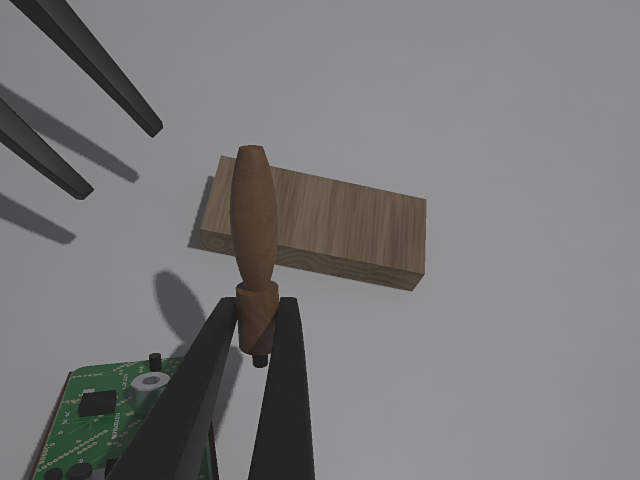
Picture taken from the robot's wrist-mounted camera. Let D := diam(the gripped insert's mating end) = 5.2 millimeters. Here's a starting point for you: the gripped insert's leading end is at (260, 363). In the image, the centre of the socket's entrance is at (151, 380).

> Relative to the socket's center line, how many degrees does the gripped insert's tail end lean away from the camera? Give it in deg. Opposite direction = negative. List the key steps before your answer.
Tip at (260, 363)
50 mm back along its center line: (254, 219)
If it were straight, that would be at (257, 214)
The difference has a component of 4.1 px closer to the camera
At about 0.73 px/mm, that's 4.1 / 0.73 = 5.6 mm
Its tail end leans asin(5.6 / 50) = 6° that way, so its tip points farther from the camera
Answer: -6
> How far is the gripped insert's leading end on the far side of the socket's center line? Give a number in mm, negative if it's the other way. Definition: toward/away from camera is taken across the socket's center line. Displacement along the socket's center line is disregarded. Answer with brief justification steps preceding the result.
Tip at (260, 363), socket at (151, 380)
Gap along the axis ≈ 0.8 mm
Pushed straight in, it lands at (260, 366)
Its miss has a component of 4.4 px farther from the camera
Scale that way ≈ 1.43 px/mm
Offset = 4.4 / 1.43 = 3.1 mm
Answer: 3.1
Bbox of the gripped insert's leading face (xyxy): [252, 359, 268, 368]
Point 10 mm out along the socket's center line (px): (149, 350)
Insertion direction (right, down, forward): [-0.01, 0.97, 0.24]
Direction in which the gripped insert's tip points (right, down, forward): [0.00, 0.94, 0.35]
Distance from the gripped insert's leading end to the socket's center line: 34.6 mm
